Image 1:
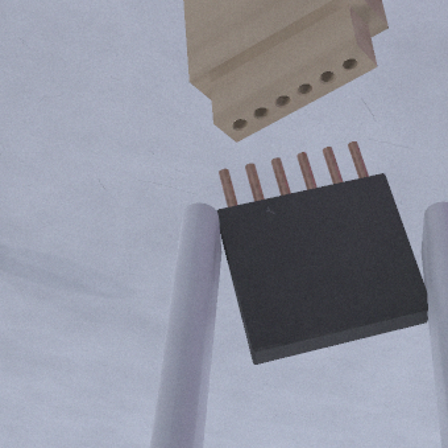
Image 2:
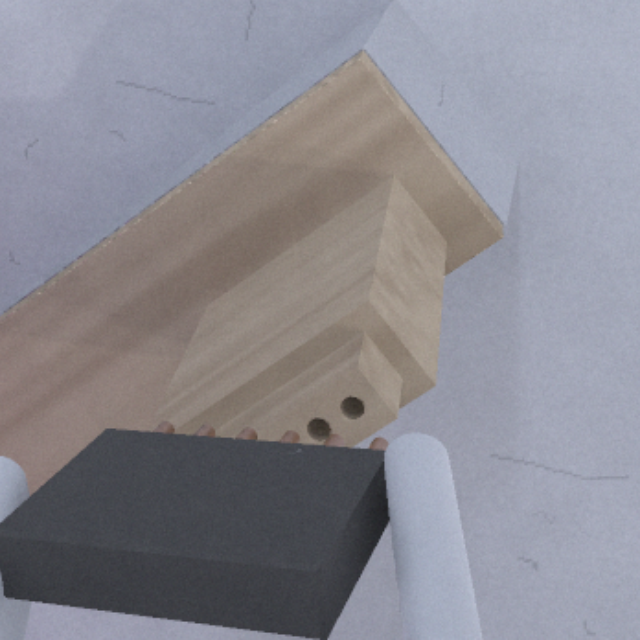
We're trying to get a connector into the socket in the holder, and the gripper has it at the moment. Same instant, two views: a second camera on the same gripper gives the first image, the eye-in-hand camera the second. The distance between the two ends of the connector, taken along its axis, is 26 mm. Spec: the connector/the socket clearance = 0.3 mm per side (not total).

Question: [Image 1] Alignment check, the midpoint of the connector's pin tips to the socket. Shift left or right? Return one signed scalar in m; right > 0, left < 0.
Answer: 0.0019
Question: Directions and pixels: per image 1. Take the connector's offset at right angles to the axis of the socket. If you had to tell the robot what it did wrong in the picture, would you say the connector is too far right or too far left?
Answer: I'd say it's too far left.
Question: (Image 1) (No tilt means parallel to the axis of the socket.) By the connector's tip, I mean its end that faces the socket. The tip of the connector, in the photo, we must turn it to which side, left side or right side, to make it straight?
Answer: right
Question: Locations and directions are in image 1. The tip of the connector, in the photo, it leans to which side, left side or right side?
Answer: left
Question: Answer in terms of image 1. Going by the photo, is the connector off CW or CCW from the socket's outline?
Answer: It's off 33° CW.
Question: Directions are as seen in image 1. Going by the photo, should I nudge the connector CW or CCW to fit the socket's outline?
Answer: Nudge it 33° CCW.
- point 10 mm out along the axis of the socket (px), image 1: (303,154)
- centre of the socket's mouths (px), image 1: (294,95)
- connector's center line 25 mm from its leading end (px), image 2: (156,576)
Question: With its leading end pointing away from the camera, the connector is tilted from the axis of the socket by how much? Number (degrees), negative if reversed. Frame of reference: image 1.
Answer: -7
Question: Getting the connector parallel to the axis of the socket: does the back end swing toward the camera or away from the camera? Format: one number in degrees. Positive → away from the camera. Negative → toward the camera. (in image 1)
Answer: -7
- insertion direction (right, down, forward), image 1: [-0.13, -0.78, 0.61]
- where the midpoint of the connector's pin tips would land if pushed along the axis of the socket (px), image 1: (283,123)
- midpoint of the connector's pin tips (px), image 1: (288,157)
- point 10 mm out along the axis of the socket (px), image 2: (250,526)
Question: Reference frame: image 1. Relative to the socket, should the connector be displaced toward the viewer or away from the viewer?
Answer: Toward the viewer
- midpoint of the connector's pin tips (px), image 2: (270,437)
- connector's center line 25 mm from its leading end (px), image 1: (340,328)
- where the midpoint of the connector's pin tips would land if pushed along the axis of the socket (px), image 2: (280,403)
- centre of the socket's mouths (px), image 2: (269,463)
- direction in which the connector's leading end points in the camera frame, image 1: [-0.26, -0.82, 0.50]
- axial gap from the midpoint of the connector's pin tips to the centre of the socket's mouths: 0.0060 m
